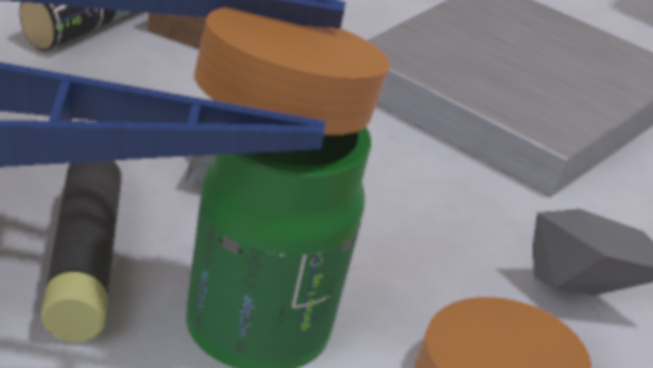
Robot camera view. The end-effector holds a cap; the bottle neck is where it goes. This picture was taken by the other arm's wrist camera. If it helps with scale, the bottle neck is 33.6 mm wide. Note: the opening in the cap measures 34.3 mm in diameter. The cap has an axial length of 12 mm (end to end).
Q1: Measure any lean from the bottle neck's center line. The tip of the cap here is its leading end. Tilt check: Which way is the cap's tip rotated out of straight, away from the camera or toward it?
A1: The tip is rotated 11.6° toward the camera.
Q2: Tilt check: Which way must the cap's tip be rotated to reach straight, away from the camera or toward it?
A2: The tip must be rotated 11.6° away from the camera.
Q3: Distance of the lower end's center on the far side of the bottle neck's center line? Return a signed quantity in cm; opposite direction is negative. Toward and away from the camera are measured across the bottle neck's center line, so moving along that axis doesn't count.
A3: 0.08
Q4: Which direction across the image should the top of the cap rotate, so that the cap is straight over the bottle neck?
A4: Left
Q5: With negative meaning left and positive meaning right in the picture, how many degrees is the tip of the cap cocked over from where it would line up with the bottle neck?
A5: -6.4°
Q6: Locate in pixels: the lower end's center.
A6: [282, 95]
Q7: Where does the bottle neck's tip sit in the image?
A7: [295, 129]
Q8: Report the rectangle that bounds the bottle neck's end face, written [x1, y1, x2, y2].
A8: [222, 90, 369, 172]
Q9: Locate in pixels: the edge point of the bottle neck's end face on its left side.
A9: [222, 119]
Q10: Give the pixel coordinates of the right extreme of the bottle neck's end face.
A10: [369, 140]
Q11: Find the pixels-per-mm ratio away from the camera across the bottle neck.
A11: 2.5
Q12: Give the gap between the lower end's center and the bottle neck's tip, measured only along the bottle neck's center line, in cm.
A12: 0.70 cm
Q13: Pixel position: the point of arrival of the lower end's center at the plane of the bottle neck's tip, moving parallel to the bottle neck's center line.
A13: [276, 125]
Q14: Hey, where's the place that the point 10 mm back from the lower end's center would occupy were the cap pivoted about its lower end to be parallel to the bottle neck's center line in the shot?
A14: [289, 51]
